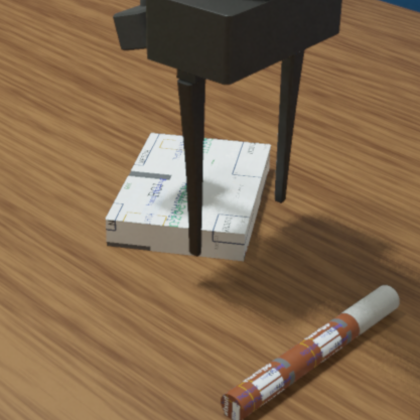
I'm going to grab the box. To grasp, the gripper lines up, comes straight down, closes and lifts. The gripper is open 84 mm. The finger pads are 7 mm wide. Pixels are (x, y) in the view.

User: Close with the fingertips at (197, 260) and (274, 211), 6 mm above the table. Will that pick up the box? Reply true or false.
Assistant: false
